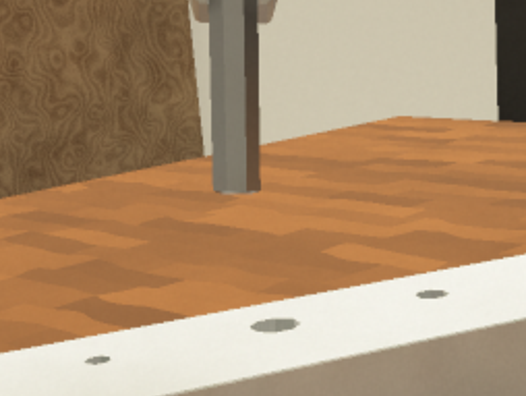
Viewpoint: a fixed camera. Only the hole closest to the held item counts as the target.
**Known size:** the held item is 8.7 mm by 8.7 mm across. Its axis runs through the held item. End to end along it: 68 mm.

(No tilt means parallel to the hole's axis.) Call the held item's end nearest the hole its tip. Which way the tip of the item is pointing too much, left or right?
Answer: It points too much to the left.
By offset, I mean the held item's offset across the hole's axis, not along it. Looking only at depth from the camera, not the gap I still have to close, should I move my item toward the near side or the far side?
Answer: Toward the far side.
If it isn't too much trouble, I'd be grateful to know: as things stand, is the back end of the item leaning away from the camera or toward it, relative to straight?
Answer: Away
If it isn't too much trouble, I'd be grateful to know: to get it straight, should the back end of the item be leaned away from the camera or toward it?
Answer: Toward
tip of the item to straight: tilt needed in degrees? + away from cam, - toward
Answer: +4°
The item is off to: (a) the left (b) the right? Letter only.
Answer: a
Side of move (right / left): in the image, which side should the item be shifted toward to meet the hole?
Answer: Right
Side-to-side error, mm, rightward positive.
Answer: -5 mm
